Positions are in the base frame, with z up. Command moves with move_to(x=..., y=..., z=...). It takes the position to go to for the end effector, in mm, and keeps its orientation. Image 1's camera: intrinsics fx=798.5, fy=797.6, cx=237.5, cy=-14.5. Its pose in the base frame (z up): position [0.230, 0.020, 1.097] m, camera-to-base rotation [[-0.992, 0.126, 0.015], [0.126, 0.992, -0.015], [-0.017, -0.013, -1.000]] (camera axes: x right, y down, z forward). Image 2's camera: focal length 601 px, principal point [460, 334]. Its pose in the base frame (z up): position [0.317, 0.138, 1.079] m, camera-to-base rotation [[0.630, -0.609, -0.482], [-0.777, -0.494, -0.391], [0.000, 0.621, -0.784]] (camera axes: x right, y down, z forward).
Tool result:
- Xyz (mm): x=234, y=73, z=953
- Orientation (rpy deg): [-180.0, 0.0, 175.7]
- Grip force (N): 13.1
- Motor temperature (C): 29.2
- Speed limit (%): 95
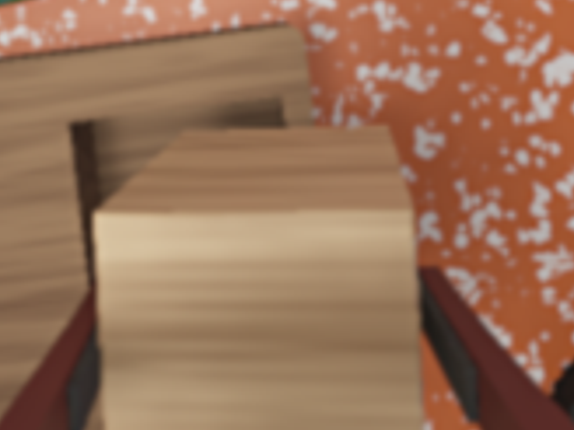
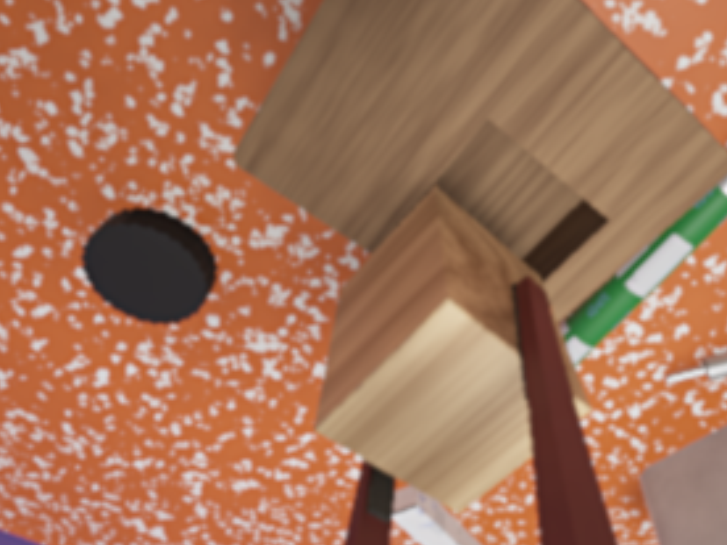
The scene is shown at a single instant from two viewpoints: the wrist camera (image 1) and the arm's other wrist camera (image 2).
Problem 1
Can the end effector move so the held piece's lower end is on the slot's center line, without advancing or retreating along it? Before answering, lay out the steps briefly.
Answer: Now at x=234, y=73, z=953
Move by x=23, y=-4, z=0
x: 234 + 23 = 257
y: 73 - 4 = 69
z: 953 + 0 = 953
Final answer: move_to(x=257, y=69, z=953)
